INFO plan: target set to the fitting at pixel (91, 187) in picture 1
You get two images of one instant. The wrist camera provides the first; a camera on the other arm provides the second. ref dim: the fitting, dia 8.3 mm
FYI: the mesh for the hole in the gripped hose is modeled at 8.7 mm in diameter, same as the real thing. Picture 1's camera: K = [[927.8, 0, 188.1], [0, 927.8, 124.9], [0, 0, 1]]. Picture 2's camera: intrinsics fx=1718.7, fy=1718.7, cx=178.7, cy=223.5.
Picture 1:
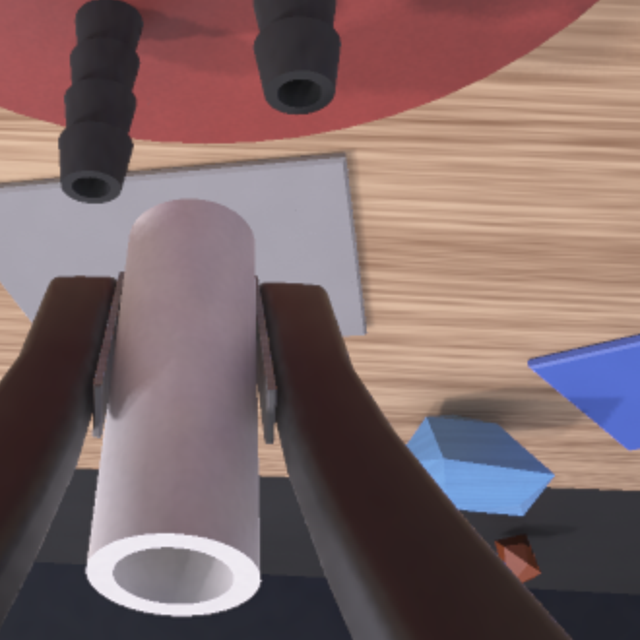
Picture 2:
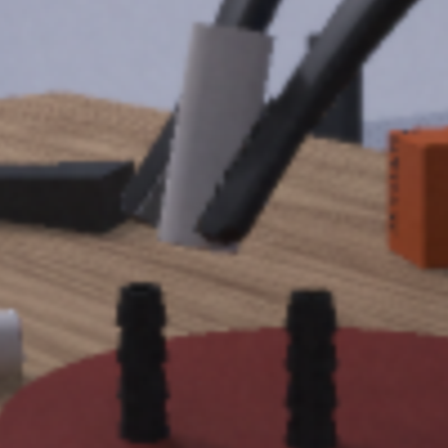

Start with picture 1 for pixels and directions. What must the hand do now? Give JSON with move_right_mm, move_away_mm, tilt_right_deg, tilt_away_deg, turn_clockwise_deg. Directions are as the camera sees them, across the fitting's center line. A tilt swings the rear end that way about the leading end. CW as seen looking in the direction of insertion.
{"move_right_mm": -10.7, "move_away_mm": 3.5, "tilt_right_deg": 2, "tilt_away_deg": 14, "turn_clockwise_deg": 0}
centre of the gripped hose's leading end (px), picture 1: (191, 242)
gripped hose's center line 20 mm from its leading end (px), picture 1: (182, 419)
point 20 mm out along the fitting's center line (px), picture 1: (71, 367)
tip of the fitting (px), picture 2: (140, 287)
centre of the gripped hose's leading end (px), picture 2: (198, 247)
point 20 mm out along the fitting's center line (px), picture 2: (137, 160)
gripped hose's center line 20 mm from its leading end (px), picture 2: (219, 115)
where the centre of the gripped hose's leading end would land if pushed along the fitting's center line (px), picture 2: (198, 297)
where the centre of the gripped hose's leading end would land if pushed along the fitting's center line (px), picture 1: (193, 176)
